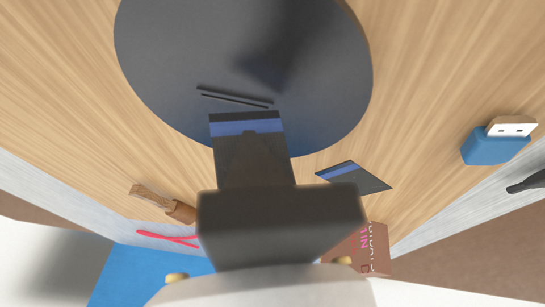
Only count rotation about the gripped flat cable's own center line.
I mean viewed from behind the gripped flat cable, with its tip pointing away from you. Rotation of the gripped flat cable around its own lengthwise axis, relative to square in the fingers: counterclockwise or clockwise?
clockwise
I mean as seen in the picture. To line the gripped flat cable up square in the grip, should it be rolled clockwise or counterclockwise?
counterclockwise
